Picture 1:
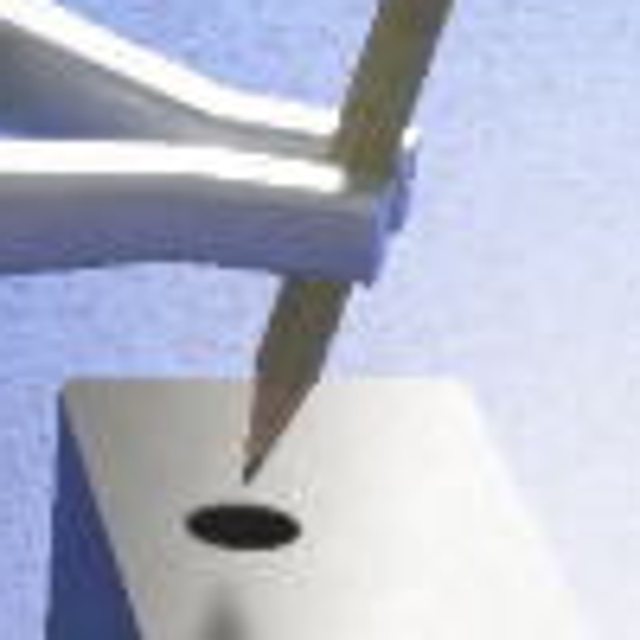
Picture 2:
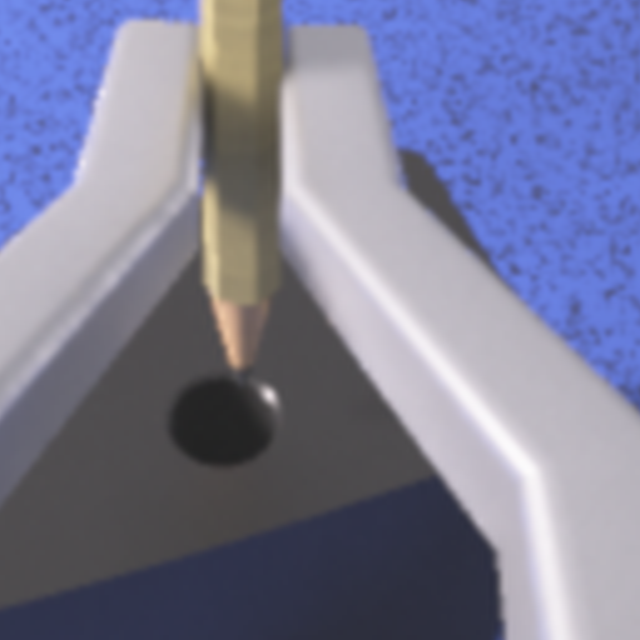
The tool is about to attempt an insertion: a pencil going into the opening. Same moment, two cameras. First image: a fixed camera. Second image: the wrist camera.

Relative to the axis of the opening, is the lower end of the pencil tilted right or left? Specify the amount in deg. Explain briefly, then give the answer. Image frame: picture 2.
Lower end at (242, 384)
30 mm back along its center line: (241, 126)
If it were straight, that would be at (246, 178)
The difference has a component of 5.4 px left
At about 11.49 px/mm, that's 5.4 / 11.49 = 0.5 mm
Its top leans asin(0.5 / 30) = 1° that way, so its lower end points right
Answer: Right, 1°
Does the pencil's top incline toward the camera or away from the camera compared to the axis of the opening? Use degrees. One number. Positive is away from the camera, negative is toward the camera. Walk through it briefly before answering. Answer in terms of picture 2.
Lower end at (242, 384)
30 mm back along its center line: (241, 126)
If it were straight, that would be at (246, 178)
The difference has a component of 58.7 px away from the camera
At about 8.18 px/mm, that's 58.7 / 8.18 = 7.2 mm
Its top leans asin(7.2 / 30) = 14° that way, so its lower end points toward the camera
Answer: 14
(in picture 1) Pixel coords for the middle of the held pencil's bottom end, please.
(246, 483)
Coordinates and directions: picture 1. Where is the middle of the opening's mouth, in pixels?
(243, 526)
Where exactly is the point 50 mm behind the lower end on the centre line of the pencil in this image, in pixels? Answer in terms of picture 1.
(401, 42)
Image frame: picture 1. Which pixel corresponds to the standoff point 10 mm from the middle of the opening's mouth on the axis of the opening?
(249, 436)
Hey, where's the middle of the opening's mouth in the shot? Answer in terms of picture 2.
(223, 419)
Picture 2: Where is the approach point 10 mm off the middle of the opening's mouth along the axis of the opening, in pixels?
(223, 362)
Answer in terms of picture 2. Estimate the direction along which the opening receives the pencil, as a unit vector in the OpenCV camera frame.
[-0.03, 0.75, 0.66]
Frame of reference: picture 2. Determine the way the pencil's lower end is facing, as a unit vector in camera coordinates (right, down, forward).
[-0.01, 0.89, 0.46]
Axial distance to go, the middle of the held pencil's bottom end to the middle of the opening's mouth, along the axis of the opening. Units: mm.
5.7 mm
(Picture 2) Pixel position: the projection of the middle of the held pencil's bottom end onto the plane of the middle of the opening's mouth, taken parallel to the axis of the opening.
(241, 416)
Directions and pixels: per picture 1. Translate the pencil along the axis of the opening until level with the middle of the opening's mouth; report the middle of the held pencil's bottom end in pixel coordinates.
(243, 534)
